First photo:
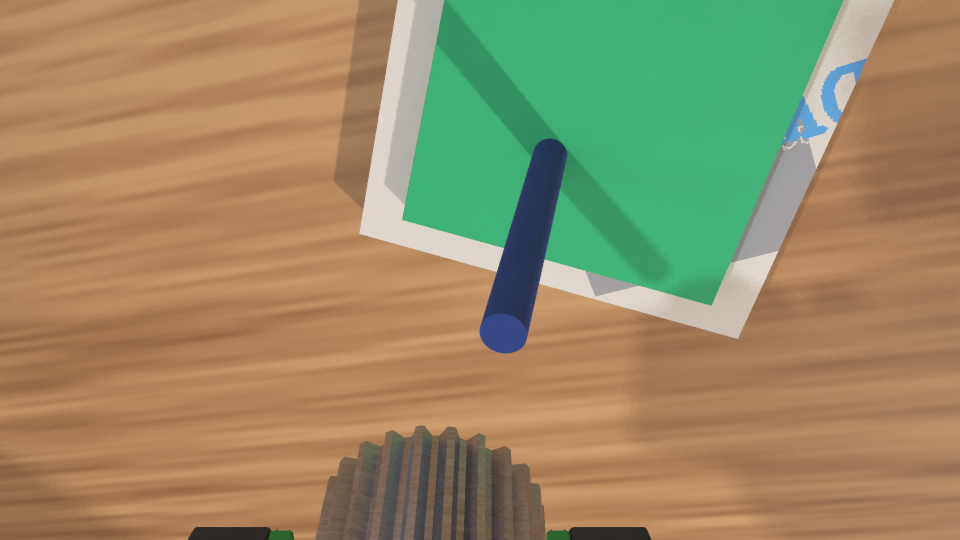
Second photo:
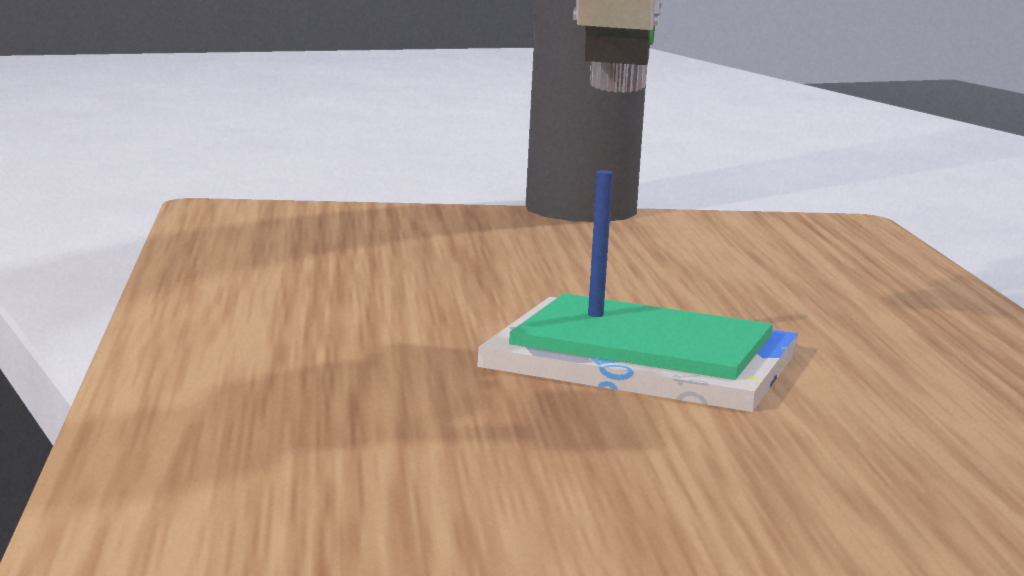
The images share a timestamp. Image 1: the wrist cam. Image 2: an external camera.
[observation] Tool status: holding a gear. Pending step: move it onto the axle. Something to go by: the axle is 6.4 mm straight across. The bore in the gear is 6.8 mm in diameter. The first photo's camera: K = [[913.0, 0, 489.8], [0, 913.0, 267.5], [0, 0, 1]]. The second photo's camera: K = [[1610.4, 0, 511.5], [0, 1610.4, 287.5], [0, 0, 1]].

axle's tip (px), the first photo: (503, 333)
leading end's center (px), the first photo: (434, 509)
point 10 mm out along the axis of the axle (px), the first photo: (491, 379)
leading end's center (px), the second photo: (617, 84)
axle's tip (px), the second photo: (604, 171)
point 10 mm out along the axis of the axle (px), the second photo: (606, 146)
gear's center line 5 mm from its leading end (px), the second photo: (618, 71)
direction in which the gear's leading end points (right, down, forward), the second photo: [-0.03, 0.91, 0.41]
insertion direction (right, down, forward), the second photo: [-0.05, 0.96, 0.26]
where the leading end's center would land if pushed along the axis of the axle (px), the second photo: (611, 171)
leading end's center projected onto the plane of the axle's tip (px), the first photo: (490, 316)
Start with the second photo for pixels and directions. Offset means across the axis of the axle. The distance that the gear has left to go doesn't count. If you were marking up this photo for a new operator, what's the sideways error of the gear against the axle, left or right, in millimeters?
Right, 3 mm
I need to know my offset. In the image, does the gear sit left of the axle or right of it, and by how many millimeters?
Right of it, 3 mm
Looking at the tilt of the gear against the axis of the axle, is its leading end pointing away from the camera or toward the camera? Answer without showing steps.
away
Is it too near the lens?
No
